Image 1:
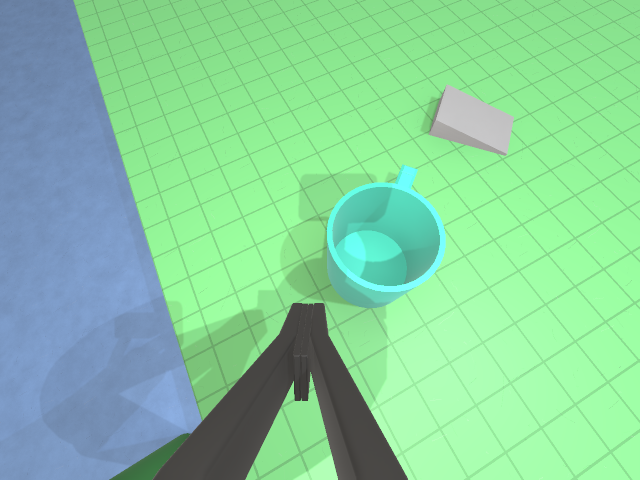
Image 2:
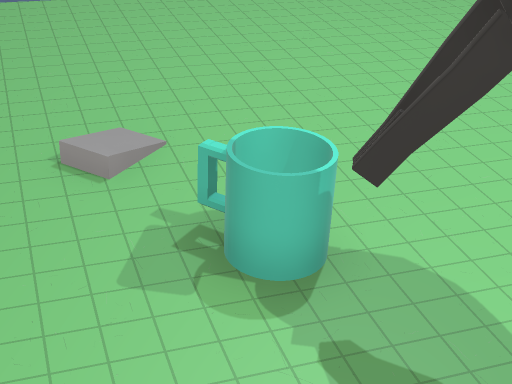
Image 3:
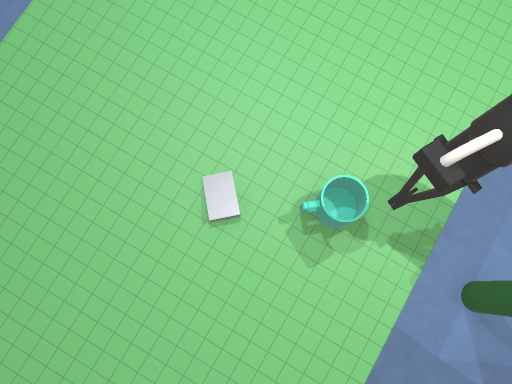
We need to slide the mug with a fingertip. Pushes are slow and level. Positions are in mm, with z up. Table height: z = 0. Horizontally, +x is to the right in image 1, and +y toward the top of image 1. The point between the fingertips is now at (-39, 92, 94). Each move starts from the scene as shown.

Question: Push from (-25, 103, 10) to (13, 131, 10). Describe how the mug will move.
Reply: It slides, and turns counterclockwise by about 25° (seen from above).

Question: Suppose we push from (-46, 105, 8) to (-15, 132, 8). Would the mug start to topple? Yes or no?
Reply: No

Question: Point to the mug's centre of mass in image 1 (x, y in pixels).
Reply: (376, 248)

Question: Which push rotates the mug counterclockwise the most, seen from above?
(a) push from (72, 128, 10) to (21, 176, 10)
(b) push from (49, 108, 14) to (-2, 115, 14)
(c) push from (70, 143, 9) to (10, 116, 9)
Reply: (a)

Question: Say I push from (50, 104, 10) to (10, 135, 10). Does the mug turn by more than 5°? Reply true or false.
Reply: true

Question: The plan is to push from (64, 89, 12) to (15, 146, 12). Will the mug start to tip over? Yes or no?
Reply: No
